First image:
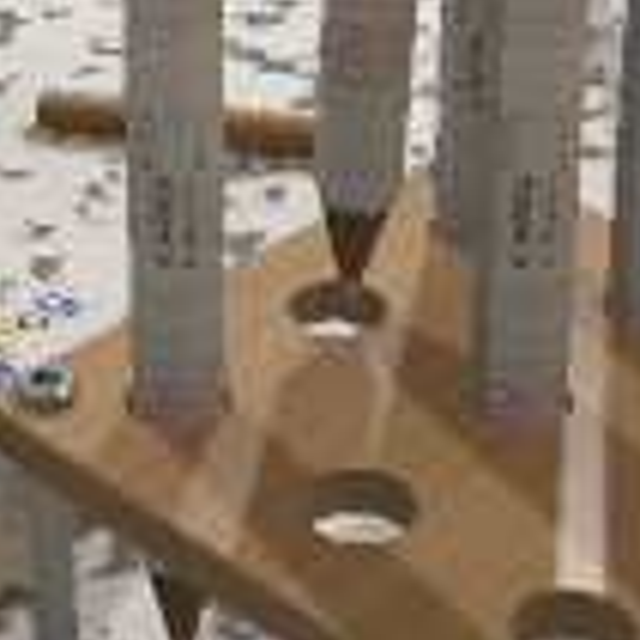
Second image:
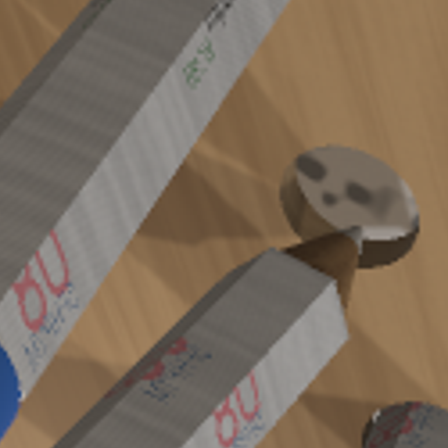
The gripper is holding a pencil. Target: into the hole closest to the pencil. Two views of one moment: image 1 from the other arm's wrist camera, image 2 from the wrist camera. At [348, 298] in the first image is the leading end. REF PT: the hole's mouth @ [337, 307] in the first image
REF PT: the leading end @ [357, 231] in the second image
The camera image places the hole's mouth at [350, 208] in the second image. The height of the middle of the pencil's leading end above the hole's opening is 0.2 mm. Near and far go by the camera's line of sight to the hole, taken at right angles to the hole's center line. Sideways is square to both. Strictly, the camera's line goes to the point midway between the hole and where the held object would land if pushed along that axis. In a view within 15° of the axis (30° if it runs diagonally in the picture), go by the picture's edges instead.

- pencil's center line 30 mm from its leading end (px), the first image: [364, 81]
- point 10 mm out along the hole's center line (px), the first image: [338, 231]
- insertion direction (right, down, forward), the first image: [0.02, 0.95, 0.32]
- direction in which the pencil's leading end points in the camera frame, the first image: [-0.02, 0.89, 0.45]
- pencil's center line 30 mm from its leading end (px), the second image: [216, 382]
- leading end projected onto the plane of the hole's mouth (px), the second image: [358, 230]
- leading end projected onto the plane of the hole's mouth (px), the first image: [348, 300]
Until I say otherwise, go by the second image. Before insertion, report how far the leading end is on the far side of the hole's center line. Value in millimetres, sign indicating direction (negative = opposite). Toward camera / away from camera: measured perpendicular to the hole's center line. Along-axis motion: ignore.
1.6
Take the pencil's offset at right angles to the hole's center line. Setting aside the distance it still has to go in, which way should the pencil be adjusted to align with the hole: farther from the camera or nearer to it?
Nearer
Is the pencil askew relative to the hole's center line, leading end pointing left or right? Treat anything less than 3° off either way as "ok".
right
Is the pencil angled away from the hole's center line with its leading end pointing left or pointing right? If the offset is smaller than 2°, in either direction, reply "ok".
right
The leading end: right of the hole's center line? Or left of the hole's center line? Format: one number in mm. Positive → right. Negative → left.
1.4
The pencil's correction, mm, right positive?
-1.4 mm
